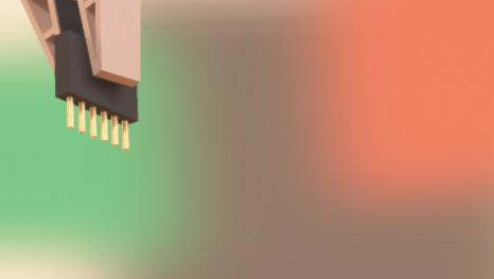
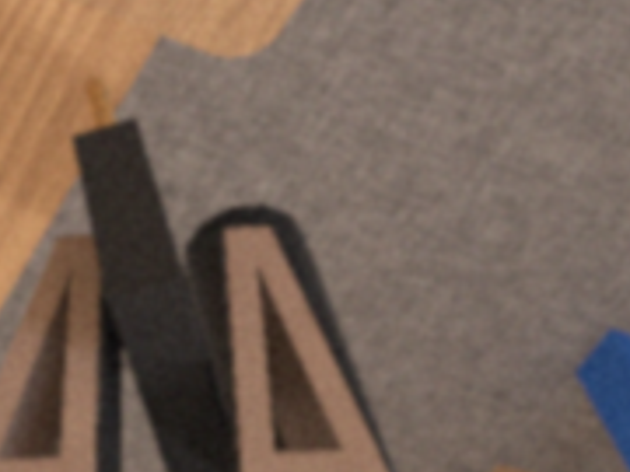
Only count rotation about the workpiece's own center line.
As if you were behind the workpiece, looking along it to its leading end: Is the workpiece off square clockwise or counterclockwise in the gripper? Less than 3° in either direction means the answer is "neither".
counterclockwise
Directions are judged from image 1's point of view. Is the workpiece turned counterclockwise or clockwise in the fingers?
clockwise
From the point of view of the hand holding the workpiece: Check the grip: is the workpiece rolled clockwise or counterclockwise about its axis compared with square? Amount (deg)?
counterclockwise, 9°
